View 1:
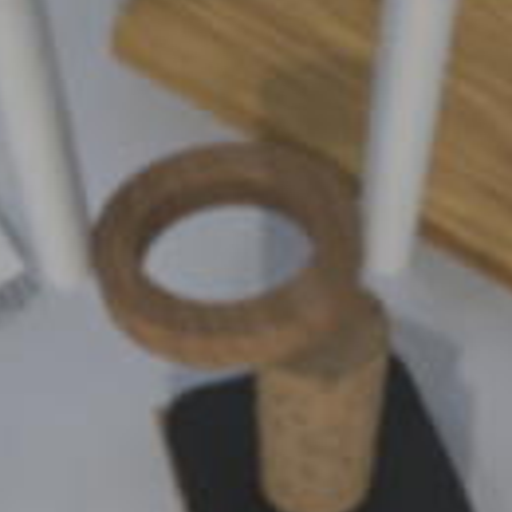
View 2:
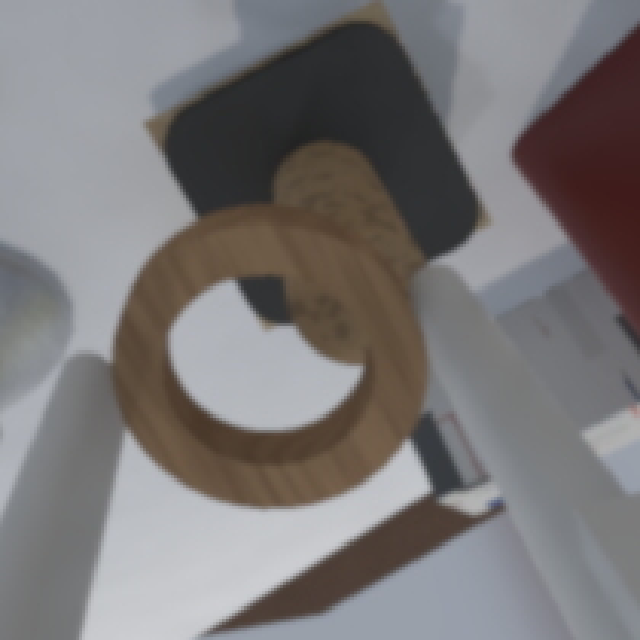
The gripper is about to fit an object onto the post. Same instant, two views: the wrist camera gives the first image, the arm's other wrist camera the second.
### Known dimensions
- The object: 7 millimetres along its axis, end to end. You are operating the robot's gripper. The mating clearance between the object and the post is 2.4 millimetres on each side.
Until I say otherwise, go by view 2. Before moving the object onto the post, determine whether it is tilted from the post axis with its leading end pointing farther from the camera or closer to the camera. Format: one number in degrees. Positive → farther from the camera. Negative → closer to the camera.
1
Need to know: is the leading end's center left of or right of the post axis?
left
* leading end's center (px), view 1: (229, 267)
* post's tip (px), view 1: (322, 325)
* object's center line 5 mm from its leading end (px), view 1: (226, 243)
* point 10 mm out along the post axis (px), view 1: (324, 282)
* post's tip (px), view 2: (362, 300)
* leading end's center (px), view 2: (267, 342)
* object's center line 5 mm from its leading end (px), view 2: (267, 363)
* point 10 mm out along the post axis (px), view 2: (374, 336)
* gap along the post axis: 10.9 mm
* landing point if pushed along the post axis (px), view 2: (264, 302)
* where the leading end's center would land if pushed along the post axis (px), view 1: (233, 315)
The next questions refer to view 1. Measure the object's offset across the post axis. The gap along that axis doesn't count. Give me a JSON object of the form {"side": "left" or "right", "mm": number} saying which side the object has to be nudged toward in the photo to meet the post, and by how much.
{"side": "right", "mm": 14.8}
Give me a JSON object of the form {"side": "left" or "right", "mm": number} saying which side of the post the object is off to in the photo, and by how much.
{"side": "left", "mm": 14.8}
